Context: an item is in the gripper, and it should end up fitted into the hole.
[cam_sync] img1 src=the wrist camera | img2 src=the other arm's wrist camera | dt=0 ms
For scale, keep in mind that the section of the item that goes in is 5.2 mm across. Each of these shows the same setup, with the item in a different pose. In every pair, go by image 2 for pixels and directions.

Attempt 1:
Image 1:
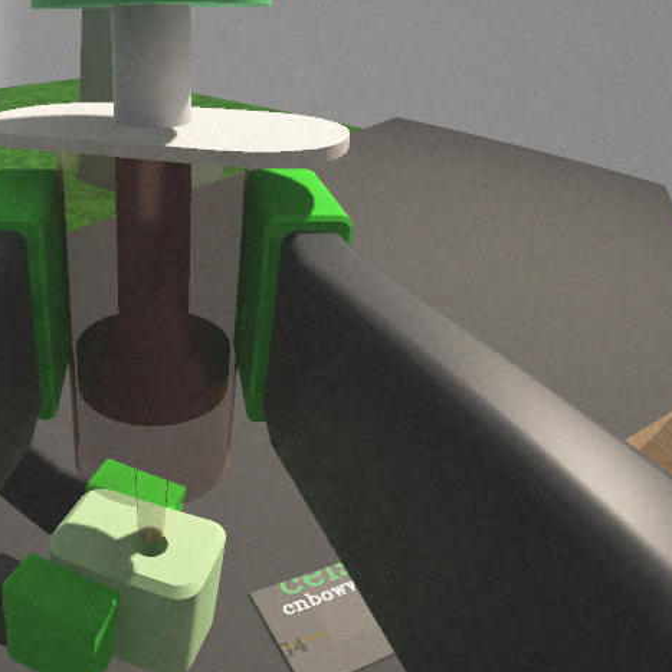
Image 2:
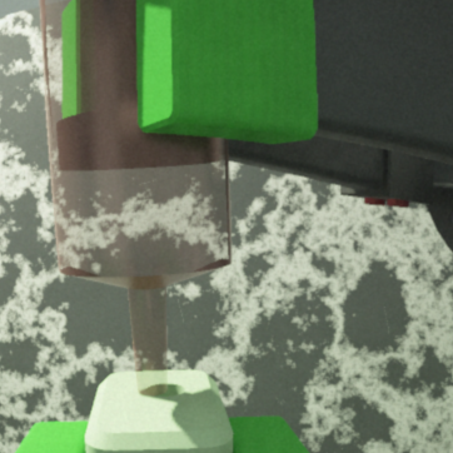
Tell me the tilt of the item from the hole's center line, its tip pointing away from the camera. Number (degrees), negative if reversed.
1

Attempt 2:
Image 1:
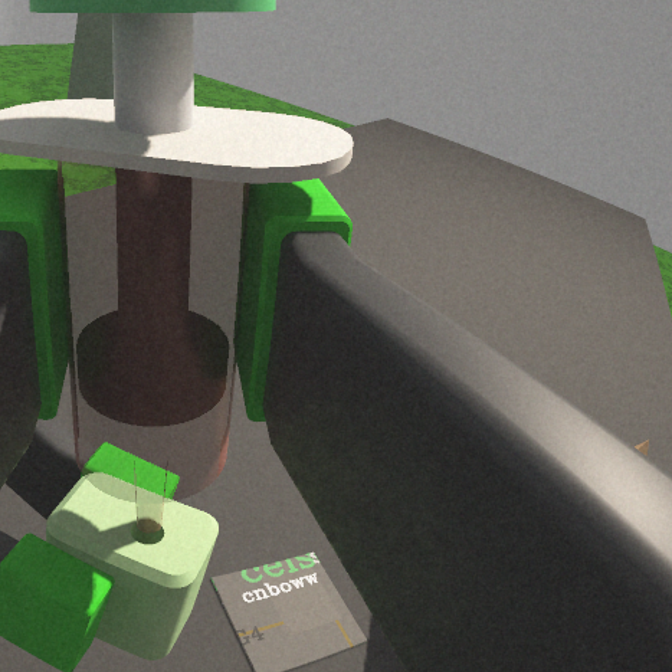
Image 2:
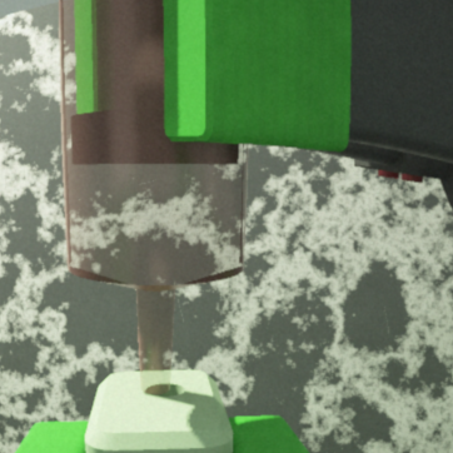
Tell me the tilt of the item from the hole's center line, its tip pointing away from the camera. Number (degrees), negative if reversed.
6

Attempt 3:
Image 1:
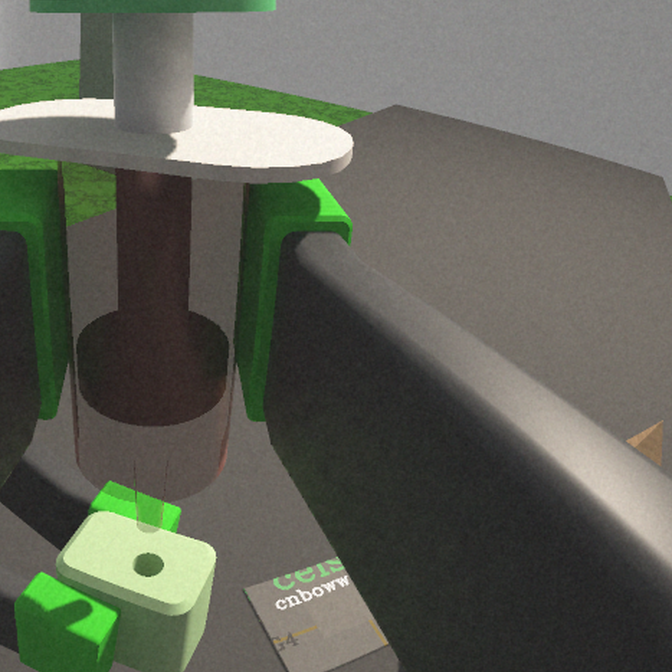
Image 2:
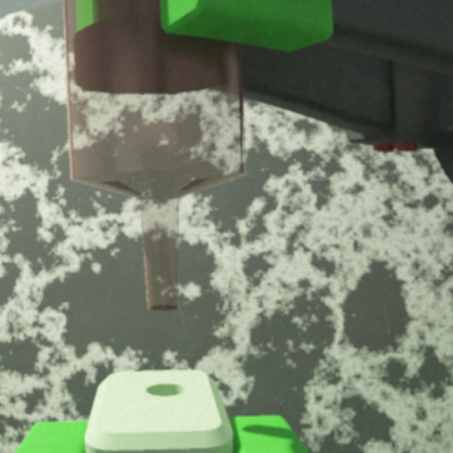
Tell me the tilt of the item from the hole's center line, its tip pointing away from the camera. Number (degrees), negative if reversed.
0
